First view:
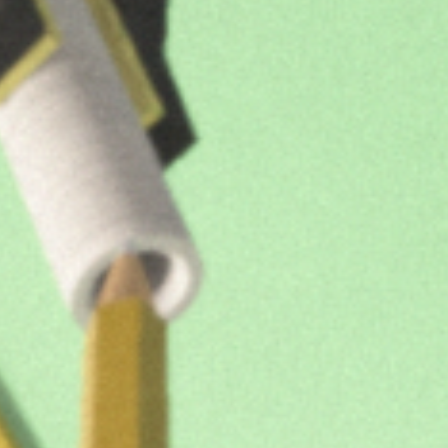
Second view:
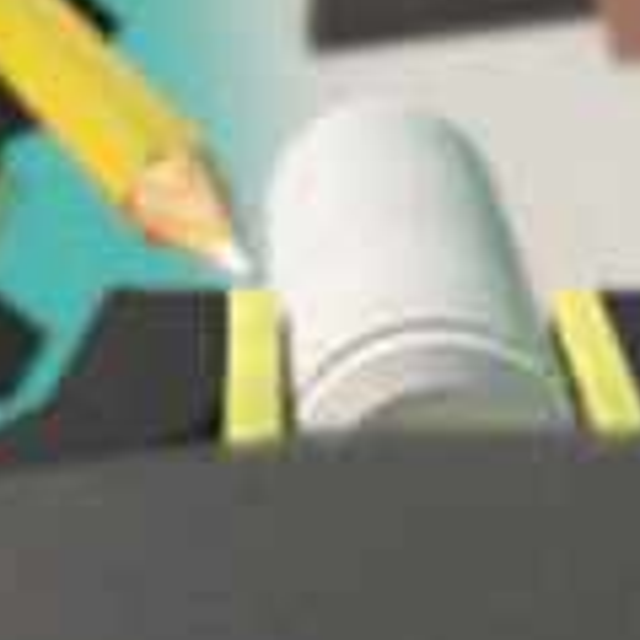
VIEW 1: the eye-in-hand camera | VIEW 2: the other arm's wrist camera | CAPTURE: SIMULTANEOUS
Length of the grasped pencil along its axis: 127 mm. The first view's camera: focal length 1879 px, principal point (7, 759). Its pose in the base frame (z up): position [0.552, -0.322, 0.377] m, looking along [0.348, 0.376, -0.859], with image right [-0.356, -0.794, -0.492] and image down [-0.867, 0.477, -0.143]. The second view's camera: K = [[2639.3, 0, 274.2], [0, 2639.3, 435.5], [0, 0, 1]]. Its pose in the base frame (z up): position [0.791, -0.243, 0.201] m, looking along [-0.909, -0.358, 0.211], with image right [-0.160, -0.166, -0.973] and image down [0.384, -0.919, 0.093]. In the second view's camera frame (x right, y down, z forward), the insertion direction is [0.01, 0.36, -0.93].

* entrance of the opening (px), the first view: (137, 290)
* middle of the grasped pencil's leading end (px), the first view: (127, 242)
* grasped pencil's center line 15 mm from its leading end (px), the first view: (125, 343)
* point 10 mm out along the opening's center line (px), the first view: (170, 367)
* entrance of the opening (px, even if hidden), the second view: (384, 214)
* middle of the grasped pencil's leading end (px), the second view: (251, 277)
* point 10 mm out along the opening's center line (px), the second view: (375, 168)
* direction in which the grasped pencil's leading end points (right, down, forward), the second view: [0.36, 0.43, -0.83]
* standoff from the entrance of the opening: 2.2 mm
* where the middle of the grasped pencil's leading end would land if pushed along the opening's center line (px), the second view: (251, 288)
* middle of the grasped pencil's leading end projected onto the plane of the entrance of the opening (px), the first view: (120, 225)

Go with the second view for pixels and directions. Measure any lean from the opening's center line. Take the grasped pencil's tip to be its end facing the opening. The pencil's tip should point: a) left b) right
a

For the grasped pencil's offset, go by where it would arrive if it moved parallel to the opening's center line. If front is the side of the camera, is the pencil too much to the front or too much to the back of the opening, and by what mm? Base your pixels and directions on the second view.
Too much to the back, 3.7 mm.

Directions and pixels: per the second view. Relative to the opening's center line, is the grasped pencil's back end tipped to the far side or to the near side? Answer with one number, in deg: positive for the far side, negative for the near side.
-8

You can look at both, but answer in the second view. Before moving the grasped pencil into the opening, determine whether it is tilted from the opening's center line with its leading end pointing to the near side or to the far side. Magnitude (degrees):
8° to the far side
